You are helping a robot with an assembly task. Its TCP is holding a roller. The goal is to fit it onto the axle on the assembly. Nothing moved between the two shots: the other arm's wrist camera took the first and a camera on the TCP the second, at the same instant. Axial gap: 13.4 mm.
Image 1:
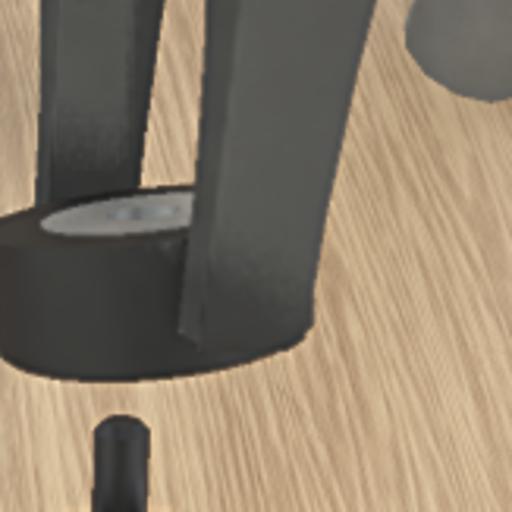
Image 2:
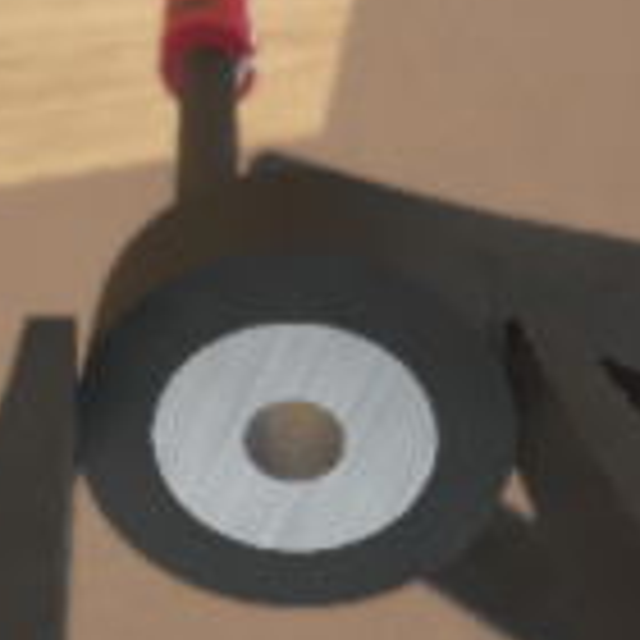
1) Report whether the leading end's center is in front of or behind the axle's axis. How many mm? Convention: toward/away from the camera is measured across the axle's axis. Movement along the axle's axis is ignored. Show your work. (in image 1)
Image 1: leading end at (156, 335), axle at (122, 420)
Image 2: leading end at (299, 346), axle at (206, 283)
Let g be the gap along the axis, d the offset away from image 1's camera, and s the offset to the right in image 1
s ≈ 3.8 mm
In image 1 it looks 10.1 mm out along the axis: 0.94 g + 0.33 d = 10.1
In image 2 it looks 8.5 mm across the axis (right is positive): -0.9 d + 0.44 s = 8.5
Solving: g = 13.4 mm, d = -7.6 mm
Answer: In front, 7.6 mm
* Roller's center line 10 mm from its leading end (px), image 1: (147, 252)
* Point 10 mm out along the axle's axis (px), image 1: (124, 344)
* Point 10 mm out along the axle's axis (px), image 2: (206, 329)
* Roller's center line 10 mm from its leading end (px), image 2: (296, 409)
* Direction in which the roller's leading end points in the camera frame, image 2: [0.06, -0.42, 0.91]
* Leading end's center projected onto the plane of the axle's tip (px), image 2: (294, 283)
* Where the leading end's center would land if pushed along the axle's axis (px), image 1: (152, 442)
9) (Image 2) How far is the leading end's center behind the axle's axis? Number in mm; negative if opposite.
0.4
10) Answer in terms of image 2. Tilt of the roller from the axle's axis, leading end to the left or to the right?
Right
